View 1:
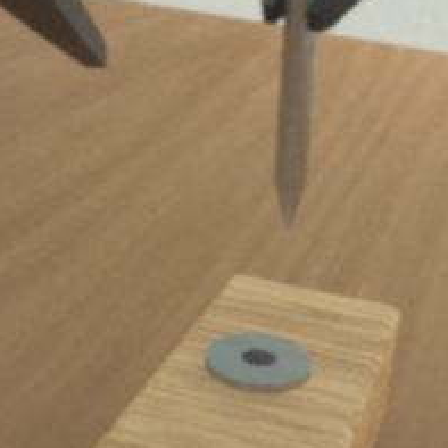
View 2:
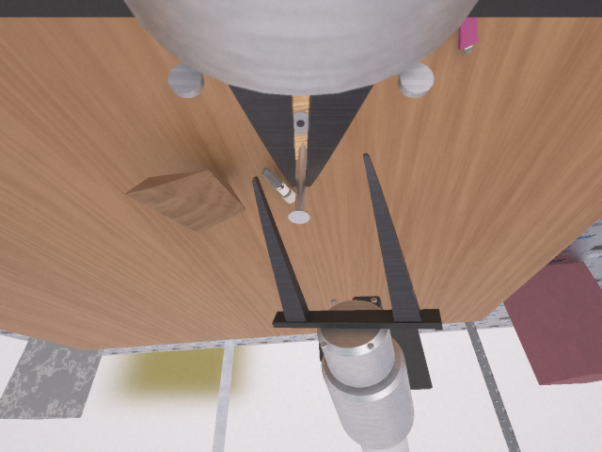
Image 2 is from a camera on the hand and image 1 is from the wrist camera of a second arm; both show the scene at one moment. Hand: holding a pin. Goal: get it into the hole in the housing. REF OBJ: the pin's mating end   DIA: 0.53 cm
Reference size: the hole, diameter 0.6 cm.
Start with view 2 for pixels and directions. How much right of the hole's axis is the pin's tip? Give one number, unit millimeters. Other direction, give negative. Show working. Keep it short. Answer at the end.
Tip at x=303, y=142, hole at x=300, y=123
Gap along the axis ≈ 22.5 mm
Pushed straight in, it lands at x=302, y=120
Its miss has a component of 1.8 px right
Scale that way ≈ 1.43 px/mm
Offset = 1.8 / 1.43 = 1.3 mm
=> 1.3

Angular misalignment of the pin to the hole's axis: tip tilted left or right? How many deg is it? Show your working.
Tip at x=303, y=142
50 mm back along its center line: x=300, y=201
If it were straight, that would be at x=306, y=201
The difference has a component of 6.0 px left
At about 1.81 px/mm, that's 6.0 / 1.81 = 3.3 mm
Its tail end leans asin(3.3 / 50) = 4° that way, so its tip points right
=> 4° right

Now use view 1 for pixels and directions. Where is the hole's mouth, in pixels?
x=259, y=357

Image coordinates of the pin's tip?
x=287, y=229

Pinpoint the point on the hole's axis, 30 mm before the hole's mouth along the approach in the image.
x=280, y=186

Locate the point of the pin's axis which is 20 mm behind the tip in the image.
x=295, y=106

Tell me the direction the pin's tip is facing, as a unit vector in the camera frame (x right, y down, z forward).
[-0.07, 0.95, 0.31]

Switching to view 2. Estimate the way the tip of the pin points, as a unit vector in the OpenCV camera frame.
[0.04, -0.82, 0.57]

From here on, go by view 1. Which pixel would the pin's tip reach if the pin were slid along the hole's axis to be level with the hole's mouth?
x=271, y=354
